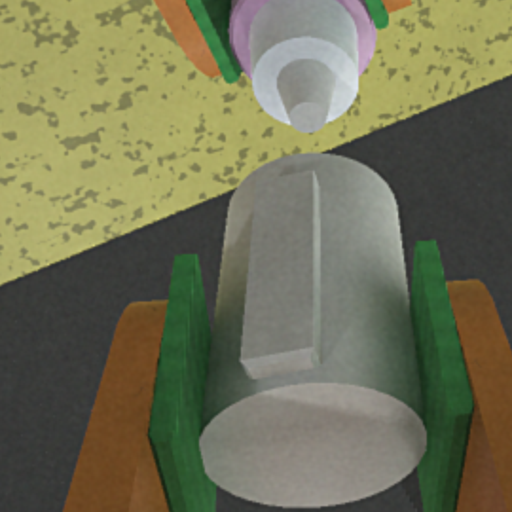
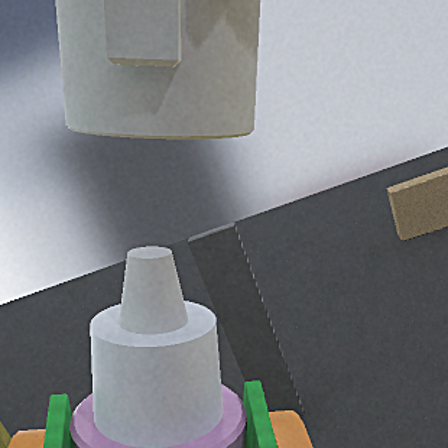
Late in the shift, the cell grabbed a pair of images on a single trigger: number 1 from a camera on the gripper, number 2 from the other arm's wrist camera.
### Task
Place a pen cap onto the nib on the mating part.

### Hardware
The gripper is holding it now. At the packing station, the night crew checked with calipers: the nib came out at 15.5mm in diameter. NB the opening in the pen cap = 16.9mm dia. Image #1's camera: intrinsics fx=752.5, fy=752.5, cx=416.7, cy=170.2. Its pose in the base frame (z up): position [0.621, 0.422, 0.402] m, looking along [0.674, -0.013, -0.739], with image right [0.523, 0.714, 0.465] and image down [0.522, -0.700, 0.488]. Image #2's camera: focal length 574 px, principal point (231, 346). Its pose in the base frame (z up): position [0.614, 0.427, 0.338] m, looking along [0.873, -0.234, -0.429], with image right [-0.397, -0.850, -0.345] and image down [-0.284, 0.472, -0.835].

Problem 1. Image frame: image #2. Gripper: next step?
Shift the pen cap 2.0 mm to the left and 5.7 mm toward the viewer. Then slide it straight on.
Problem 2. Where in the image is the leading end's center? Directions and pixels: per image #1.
(314, 217)
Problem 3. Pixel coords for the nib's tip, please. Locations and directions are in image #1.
(308, 117)
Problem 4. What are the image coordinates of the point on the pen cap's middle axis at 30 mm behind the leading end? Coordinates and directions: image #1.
(314, 450)
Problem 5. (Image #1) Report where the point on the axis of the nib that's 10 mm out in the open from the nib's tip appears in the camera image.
(310, 167)
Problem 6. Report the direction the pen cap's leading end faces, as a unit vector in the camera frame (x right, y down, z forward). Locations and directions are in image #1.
[-0.11, -0.63, 0.77]
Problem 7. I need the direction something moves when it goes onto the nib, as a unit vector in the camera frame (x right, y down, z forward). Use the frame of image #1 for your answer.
[-0.14, -0.63, 0.77]
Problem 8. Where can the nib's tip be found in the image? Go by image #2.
(149, 252)
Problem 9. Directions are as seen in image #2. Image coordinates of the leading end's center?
(161, 129)
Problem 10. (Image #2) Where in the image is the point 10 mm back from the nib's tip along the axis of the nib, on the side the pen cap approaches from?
(143, 153)
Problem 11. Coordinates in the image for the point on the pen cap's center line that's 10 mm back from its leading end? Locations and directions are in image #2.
(160, 22)
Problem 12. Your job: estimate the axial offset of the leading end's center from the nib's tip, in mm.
11.8 mm
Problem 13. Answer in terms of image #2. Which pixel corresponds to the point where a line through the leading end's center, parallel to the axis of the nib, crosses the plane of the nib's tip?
(166, 238)
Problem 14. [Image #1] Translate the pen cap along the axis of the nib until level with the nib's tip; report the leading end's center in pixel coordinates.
(310, 156)
